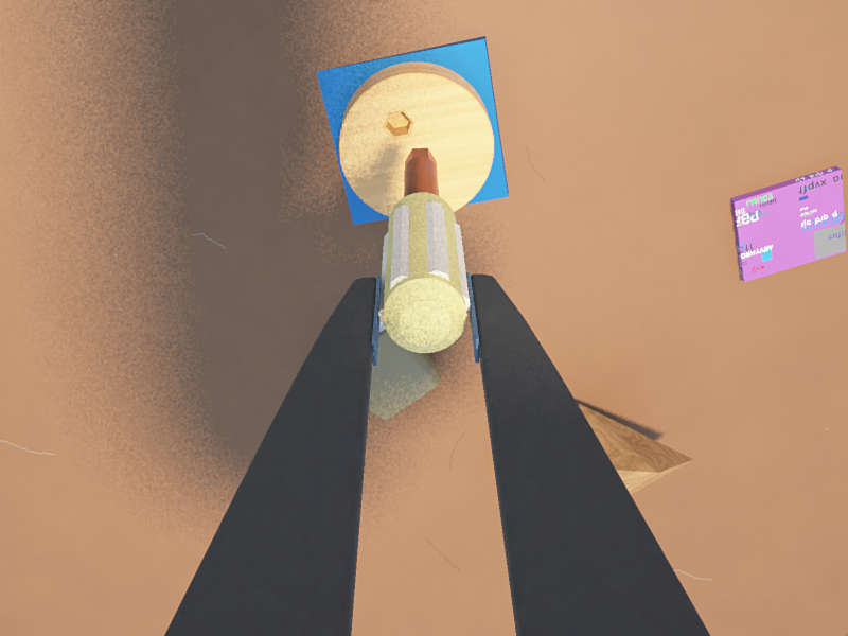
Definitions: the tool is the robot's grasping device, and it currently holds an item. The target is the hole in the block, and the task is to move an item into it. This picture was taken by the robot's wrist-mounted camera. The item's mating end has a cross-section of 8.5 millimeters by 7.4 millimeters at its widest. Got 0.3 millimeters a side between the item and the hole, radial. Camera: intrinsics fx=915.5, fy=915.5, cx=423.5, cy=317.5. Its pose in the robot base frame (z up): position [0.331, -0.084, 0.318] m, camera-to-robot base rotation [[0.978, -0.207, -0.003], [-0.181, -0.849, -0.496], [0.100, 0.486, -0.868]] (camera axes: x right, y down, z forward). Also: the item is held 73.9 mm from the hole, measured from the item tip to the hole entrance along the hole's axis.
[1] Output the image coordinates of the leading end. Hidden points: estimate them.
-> (420, 160)
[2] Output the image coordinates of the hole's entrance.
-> (398, 125)
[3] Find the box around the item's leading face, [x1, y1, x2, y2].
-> [407, 149, 433, 172]
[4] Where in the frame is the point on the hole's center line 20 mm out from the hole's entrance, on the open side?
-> (398, 144)
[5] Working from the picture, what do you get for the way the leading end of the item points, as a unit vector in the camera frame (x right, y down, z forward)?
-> [-0.01, -0.45, 0.89]
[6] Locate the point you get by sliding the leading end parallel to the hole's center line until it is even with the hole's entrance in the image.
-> (415, 84)
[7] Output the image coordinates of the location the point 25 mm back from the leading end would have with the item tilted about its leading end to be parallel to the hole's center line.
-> (423, 196)
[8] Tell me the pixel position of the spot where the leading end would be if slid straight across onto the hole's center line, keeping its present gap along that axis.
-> (399, 209)
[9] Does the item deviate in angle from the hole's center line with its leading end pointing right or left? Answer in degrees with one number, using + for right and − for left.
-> +1
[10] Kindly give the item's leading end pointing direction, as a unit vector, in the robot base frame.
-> [0.08, -0.06, -1.00]
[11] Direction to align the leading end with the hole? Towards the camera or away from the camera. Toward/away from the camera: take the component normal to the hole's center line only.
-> away
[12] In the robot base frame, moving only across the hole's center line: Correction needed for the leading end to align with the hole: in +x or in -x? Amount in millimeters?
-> 8.3 mm -x
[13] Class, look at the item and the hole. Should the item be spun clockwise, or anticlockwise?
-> anticlockwise
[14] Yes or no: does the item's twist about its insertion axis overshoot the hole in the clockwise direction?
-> Yes
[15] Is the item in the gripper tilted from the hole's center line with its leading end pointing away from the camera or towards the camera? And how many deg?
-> 3 degrees away
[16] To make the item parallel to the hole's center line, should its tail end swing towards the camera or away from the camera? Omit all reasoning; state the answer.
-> away
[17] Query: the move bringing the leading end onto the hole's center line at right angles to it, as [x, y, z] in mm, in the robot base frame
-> [-8.3, -12.9, -0.6]
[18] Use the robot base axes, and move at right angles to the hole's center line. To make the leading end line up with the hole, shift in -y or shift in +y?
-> -y
